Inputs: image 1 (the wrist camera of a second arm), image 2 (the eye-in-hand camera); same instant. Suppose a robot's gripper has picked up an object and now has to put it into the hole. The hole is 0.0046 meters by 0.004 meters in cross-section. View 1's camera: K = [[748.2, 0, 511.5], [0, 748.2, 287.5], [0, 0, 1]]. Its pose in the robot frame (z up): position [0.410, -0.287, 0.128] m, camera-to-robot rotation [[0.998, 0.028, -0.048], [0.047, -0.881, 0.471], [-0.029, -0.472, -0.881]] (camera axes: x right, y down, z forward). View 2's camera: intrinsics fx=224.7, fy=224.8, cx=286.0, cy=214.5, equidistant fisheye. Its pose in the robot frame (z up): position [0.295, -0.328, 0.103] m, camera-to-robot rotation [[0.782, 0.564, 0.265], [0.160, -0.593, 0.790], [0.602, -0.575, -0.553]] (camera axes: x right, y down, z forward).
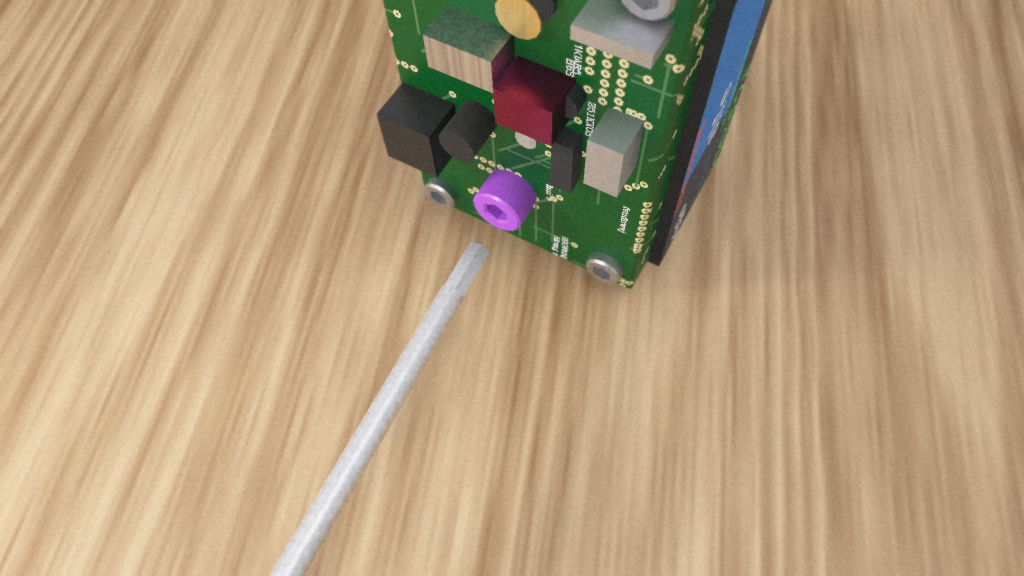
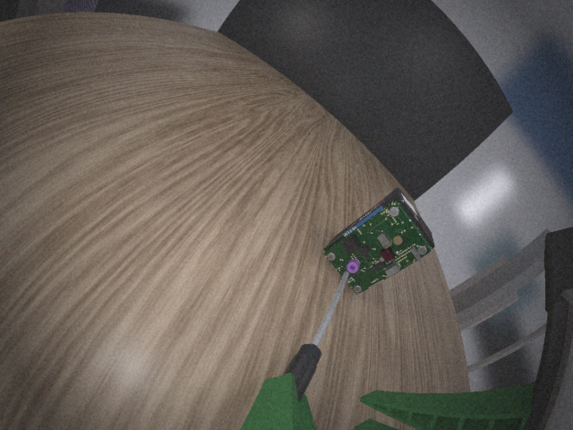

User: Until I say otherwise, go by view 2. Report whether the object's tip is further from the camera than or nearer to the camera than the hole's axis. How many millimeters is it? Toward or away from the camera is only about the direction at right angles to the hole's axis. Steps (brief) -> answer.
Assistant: View 2: tip at (346, 273), hole at (352, 268)
View 1: tip at (479, 247), hole at (495, 213)
Let g be the gap along the axis, d the offset away from view 2's camera, and s the offset to the right in view 2
s ≈ -1.9 mm
In view 2 it looks 5.5 mm out along the axis: 0.54 g + 0.84 d + 0.01 s = 5.5
In view 1 it looks 6.6 mm out along the axis: 0.89 g + 0.31 d - 0.34 s = 6.6
Solving: g = 5.7 mm, d = 2.9 mm
=> 2.9 mm further
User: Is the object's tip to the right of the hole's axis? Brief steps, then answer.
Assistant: Tip at (346, 273), hole at (352, 268)
Gap along the axis ≈ 5.6 mm
Pushed straight in, it lands at (348, 269)
Its miss has a component of 2.4 px to the left
Scale that way ≈ 1.27 px/mm
Offset = 2.4 / 1.27 = 1.9 mm
=> No
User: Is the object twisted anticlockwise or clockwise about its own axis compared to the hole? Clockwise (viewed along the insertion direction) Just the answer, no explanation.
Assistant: Clockwise
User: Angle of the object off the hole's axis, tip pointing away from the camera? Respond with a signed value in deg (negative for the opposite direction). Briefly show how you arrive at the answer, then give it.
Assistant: Tip at (346, 273)
50 mm back along its center line: (327, 318)
If it were straight, that would be at (322, 314)
The difference has a component of 0.6 px further from the camera
At about 1.18 px/mm, that's 0.6 / 1.18 = 0.5 mm
Its tail end leans asin(0.5 / 50) = 1° that way, so its tip points nearer to the camera
=> -1
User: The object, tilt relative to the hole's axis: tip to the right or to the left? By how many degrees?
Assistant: 4° left
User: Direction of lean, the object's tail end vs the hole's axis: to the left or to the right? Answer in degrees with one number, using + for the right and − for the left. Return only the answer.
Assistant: 4
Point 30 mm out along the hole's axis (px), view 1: (400, 352)
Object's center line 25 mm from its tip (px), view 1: (409, 366)
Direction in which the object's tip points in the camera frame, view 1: [0.43, -0.79, 0.44]
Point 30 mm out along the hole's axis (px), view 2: (340, 289)
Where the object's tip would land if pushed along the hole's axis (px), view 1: (495, 224)
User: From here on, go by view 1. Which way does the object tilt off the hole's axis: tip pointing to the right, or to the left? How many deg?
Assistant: 3° left
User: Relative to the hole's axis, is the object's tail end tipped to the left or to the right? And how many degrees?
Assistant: 3° right
